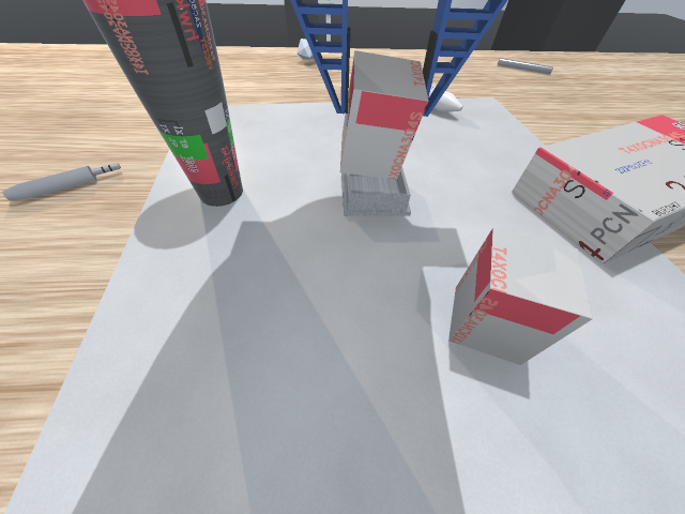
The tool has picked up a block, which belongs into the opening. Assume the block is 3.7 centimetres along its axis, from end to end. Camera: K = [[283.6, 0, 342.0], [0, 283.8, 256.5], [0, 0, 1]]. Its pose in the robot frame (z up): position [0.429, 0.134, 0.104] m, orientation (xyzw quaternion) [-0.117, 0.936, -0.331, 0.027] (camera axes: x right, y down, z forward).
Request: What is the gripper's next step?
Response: Swing the block's back end 7 deg left and 8 deg away from the camera, pivoting on its leading end. Twist it 4 deg counterclockwise, as seen from its back end. Shift the block 5 mm right and 10 mm away from the camera. Then push it straight in.
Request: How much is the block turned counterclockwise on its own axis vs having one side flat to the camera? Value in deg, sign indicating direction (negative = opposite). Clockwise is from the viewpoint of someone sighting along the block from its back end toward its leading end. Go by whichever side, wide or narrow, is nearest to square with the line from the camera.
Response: 11
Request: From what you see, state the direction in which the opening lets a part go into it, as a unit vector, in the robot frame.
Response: [0.00, 0.00, -1.00]
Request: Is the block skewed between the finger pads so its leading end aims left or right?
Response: Left
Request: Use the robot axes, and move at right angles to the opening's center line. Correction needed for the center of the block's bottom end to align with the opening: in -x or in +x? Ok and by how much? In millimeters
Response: 4 mm -x
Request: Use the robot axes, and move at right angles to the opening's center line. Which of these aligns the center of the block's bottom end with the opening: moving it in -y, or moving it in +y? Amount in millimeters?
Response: 10 mm -y
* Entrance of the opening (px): x=376, y=176
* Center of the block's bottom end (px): x=368, y=156
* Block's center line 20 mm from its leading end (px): x=378, y=117
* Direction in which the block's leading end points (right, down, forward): [-0.13, 0.49, 0.86]
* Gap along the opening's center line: 17 mm
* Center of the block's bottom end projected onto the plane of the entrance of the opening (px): x=365, y=186
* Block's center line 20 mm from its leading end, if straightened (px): x=372, y=113
